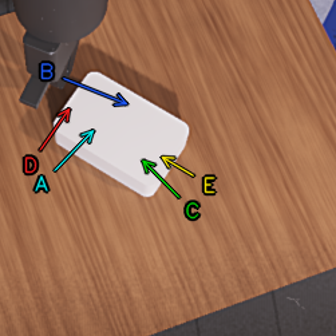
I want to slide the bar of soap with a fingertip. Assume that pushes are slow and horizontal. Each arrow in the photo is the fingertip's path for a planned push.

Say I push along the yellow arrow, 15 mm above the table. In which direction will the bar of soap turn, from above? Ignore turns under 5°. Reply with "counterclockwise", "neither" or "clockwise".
neither
